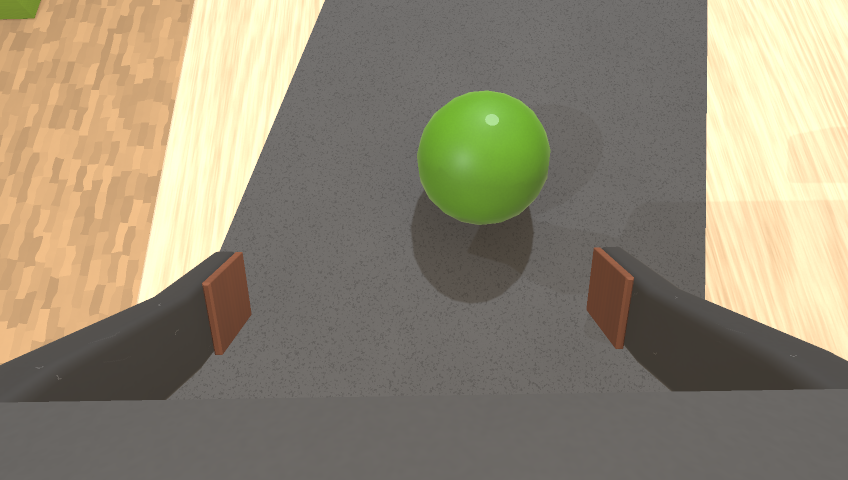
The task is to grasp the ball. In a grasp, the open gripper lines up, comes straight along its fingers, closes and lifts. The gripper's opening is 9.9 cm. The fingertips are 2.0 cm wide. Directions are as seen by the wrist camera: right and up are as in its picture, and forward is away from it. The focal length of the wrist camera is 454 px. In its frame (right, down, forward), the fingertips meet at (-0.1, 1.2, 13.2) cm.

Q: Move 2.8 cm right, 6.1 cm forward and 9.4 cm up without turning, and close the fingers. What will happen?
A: The fingers miss it, and close on air.

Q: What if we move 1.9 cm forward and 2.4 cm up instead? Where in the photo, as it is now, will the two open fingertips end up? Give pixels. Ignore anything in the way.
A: (269, 206) and (568, 203)

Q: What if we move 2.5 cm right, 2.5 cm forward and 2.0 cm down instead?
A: (347, 333) and (634, 329)
